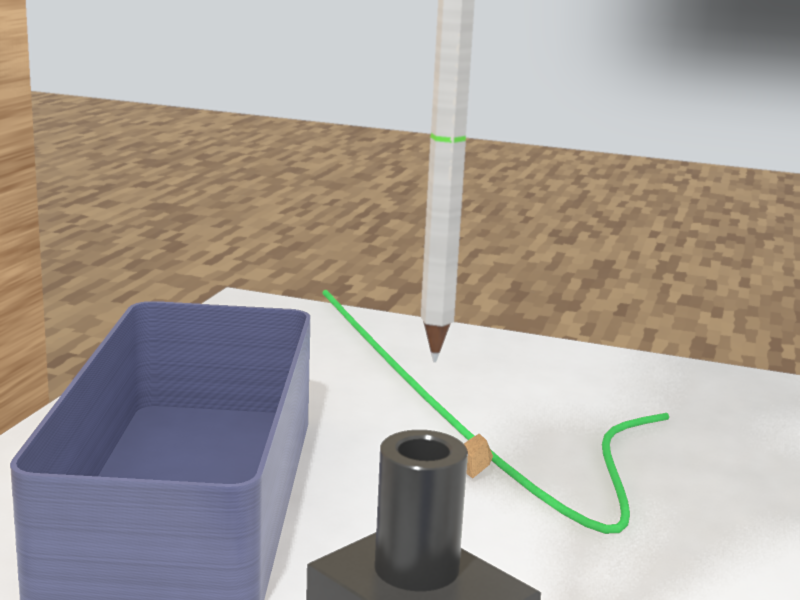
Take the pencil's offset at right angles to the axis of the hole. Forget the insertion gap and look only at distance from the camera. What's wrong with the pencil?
Too close to the camera.

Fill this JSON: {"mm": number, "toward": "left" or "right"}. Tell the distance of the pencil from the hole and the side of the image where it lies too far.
{"mm": 2, "toward": "right"}

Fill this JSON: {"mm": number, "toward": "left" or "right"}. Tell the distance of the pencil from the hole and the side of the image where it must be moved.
{"mm": 2, "toward": "left"}

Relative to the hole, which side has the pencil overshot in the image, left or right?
Right
